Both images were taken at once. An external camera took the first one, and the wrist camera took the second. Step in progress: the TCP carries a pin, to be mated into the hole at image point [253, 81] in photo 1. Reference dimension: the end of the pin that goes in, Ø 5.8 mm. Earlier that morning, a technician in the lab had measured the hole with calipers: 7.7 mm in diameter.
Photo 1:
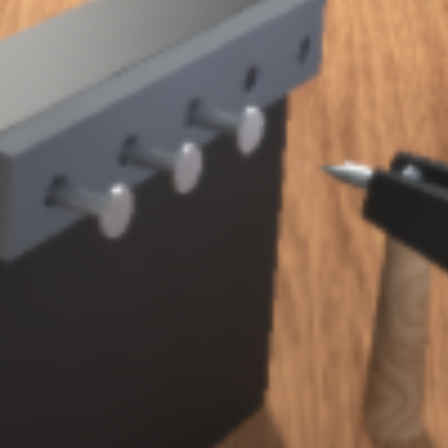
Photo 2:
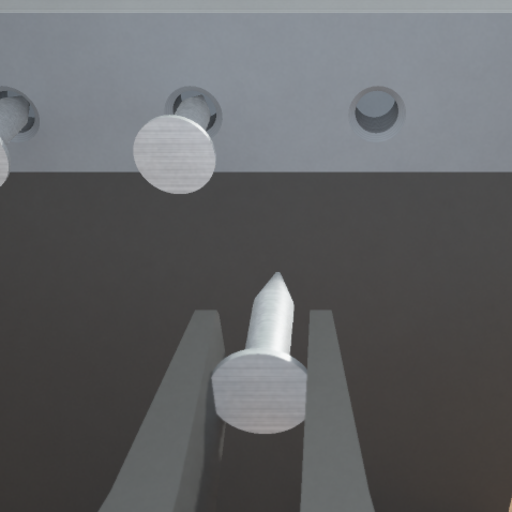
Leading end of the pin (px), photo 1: x=321, y=167
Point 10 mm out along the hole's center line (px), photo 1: x=283, y=89
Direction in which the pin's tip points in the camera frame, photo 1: [-0.89, -0.19, 0.42]
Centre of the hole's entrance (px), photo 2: x=377, y=114
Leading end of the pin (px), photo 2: x=277, y=274
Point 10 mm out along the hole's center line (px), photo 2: x=379, y=136
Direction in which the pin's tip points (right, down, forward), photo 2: [0.00, -0.58, 0.81]
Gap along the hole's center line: 32.1 mm
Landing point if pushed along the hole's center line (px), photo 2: x=289, y=181
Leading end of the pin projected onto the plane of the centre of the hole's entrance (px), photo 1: x=222, y=139
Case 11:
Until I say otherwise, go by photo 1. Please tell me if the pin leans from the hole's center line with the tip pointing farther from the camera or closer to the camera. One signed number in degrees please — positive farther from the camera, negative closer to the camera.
1
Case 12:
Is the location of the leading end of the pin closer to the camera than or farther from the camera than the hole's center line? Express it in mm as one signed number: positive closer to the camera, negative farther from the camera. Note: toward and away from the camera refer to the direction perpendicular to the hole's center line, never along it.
9.1
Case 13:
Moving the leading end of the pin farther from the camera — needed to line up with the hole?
Yes
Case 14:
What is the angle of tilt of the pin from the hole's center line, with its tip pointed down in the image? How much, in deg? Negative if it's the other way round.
1
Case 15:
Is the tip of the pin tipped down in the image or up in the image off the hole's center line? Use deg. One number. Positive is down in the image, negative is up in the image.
1
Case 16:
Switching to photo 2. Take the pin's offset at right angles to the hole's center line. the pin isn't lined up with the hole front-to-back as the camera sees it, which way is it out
back, away from the camera
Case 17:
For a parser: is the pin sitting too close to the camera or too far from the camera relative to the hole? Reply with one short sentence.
It is too far from the camera.
